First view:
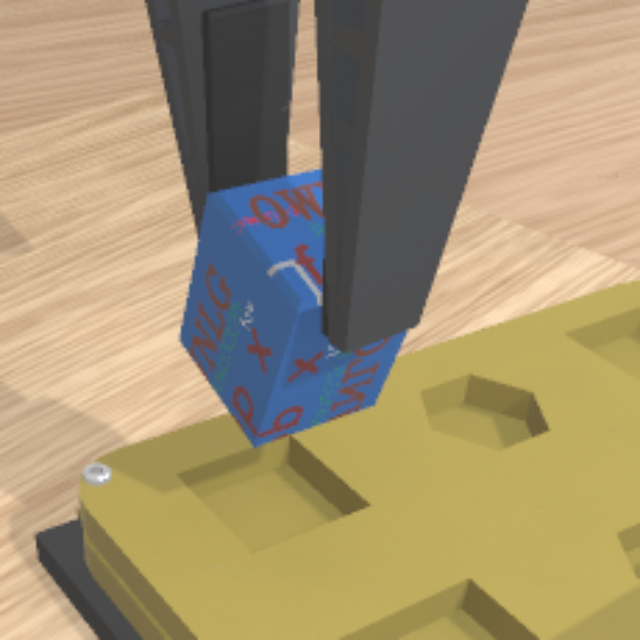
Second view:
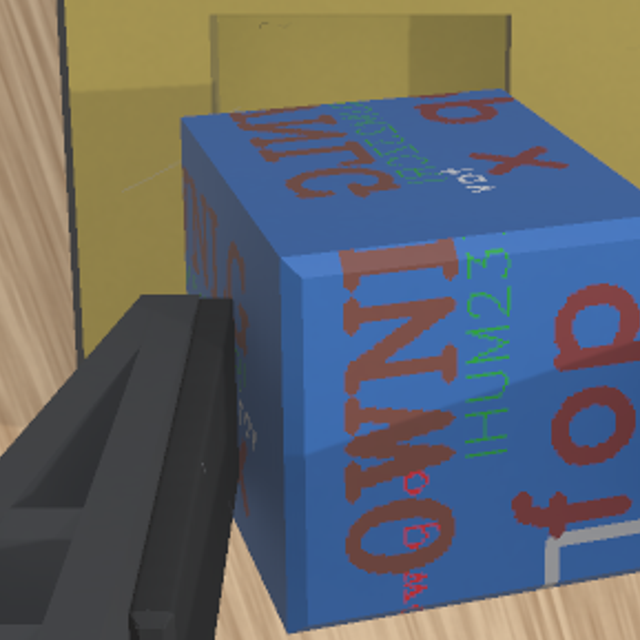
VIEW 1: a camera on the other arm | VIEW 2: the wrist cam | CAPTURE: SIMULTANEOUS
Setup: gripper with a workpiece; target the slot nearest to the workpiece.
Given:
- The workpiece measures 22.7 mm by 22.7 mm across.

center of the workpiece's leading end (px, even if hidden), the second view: [342, 253]
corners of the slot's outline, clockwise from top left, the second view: [208, 14], [511, 14], [506, 295], [217, 295]
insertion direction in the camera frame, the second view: [0.00, -0.29, 0.96]
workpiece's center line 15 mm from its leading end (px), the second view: [409, 336]
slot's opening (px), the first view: [272, 489]
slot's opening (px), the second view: [361, 158]
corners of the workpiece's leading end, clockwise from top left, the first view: [186, 346], [295, 315], [364, 406], [254, 445]
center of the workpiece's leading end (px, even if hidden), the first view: [276, 377]
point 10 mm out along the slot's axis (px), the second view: [358, 198]
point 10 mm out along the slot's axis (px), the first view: [275, 440]
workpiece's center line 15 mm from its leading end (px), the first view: [299, 305]
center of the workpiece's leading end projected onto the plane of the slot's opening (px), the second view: [349, 158]
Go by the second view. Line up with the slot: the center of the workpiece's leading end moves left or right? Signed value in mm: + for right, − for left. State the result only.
1
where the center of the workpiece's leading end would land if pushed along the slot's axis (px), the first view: [269, 486]
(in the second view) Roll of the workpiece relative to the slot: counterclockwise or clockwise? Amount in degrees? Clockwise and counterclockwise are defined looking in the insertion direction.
0 degrees
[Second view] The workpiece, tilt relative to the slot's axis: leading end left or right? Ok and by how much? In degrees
18 degrees left
